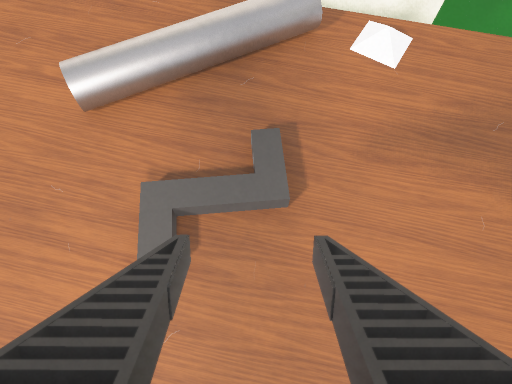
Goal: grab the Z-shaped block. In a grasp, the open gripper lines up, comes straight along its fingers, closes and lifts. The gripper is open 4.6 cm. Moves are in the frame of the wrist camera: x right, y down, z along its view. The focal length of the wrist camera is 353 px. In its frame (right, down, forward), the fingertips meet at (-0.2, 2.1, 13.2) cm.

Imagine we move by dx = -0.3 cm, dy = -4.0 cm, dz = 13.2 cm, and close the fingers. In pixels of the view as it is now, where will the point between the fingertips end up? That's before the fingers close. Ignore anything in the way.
(250, 167)

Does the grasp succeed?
No

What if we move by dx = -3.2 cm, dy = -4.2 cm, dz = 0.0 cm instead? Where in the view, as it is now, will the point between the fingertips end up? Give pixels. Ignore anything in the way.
(167, 136)

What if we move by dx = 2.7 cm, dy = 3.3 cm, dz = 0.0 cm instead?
(324, 336)

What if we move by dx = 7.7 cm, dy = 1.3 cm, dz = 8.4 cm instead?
(378, 247)
